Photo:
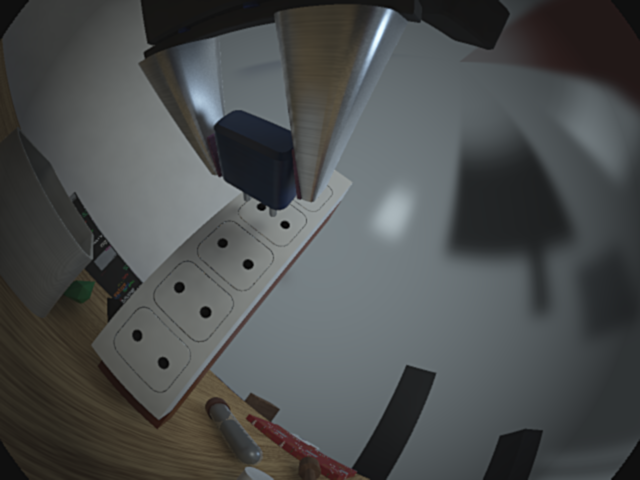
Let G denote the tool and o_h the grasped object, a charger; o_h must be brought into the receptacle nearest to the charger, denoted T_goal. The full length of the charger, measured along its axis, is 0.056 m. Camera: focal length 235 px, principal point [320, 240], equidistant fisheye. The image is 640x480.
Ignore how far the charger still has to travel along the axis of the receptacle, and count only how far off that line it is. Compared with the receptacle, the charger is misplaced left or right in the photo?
Left

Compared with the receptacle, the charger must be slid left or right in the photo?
Right

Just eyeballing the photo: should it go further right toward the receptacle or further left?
It should go further right.

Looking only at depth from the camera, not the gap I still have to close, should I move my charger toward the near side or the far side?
Toward the far side.

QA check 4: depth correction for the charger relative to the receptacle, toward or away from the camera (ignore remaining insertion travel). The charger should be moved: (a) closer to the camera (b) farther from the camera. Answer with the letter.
b

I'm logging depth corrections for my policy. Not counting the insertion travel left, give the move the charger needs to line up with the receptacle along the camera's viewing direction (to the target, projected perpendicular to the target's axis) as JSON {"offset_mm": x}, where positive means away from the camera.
{"offset_mm": 1.3}

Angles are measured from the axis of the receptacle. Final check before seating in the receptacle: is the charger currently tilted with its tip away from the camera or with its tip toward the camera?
It is tilted with its tip 3° away from the camera.

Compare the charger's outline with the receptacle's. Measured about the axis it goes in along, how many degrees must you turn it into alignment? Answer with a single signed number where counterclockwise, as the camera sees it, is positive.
-4 degrees

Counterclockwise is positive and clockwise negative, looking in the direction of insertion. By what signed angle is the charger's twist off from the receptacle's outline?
+4°

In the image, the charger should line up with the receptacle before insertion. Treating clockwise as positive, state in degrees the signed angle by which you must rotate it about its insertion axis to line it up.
+4°

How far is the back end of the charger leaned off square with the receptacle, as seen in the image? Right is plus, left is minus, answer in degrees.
-8°
